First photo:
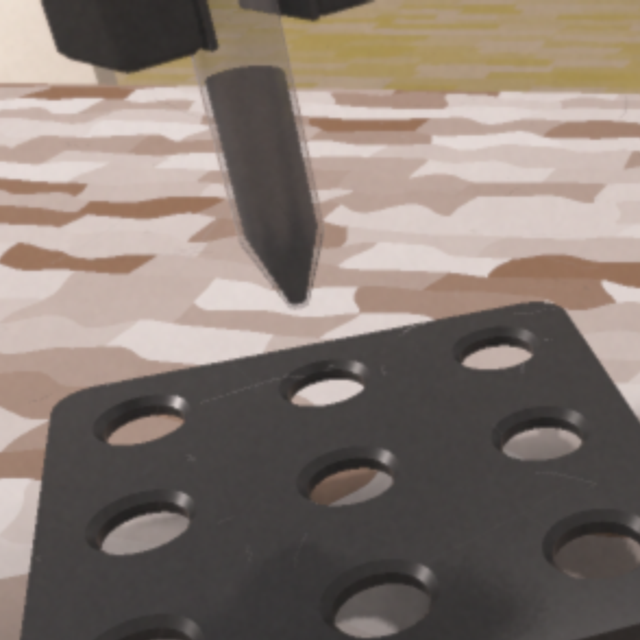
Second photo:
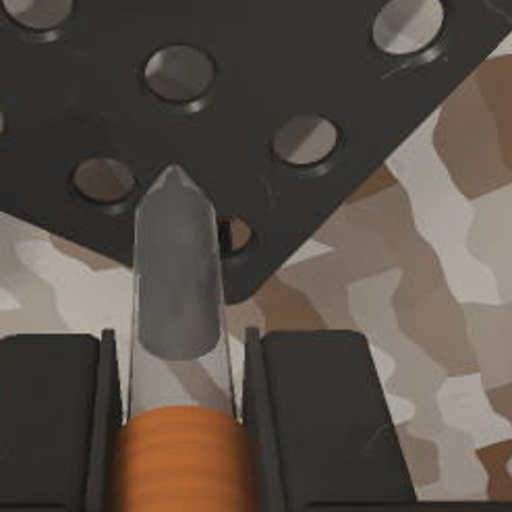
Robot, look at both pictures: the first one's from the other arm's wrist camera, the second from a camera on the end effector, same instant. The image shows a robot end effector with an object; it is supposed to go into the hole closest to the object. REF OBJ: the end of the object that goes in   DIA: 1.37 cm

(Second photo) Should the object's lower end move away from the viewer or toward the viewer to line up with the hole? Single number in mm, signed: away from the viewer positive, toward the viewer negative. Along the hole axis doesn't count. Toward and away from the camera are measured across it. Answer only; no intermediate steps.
0
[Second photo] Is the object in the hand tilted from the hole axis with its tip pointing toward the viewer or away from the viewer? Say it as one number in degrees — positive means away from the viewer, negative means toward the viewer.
0
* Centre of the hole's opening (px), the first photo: [348, 474]
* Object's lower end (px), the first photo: [298, 305]
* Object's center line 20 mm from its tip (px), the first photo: [271, 188]
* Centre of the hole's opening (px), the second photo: [179, 79]
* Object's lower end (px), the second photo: [173, 172]
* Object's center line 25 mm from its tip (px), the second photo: [176, 271]
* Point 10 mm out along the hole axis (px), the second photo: [180, 102]
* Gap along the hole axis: 36 mm
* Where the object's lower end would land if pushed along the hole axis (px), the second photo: [171, 79]
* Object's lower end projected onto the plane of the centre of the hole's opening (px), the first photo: [340, 479]
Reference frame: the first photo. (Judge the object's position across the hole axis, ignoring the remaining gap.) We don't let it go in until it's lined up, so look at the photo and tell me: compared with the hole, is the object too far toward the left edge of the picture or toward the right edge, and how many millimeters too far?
Toward the left edge, 2 mm
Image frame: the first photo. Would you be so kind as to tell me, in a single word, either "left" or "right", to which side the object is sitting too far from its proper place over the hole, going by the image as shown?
left
